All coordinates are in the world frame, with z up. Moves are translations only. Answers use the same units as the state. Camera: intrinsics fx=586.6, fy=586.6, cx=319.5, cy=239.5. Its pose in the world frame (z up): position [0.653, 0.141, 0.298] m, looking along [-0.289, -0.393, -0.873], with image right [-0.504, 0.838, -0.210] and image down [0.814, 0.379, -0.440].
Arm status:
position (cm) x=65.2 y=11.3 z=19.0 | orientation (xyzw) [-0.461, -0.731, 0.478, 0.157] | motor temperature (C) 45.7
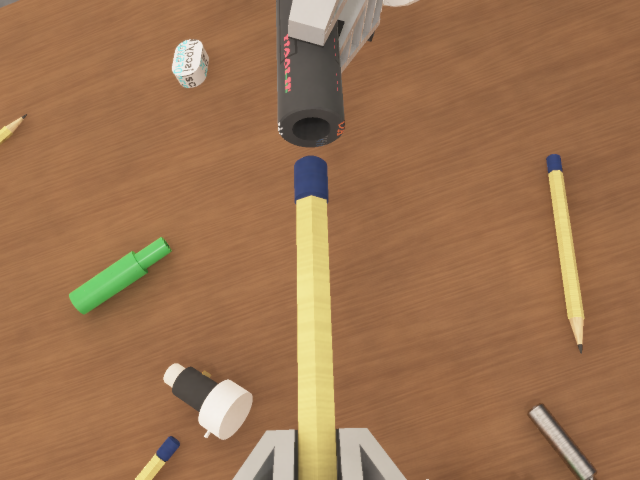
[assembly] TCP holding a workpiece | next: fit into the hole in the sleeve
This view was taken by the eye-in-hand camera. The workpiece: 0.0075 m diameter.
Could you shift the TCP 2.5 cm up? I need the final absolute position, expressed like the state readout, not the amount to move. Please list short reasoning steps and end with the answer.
Now at x=65.2 y=11.3 z=19.0
Move by x=0.0 y=0.0 z=2.5
x: 65.2 + 0.0 = 65.2
y: 11.3 + 0.0 = 11.3
z: 19.0 + 2.5 = 21.5
Answer: x=65.2 y=11.3 z=21.5
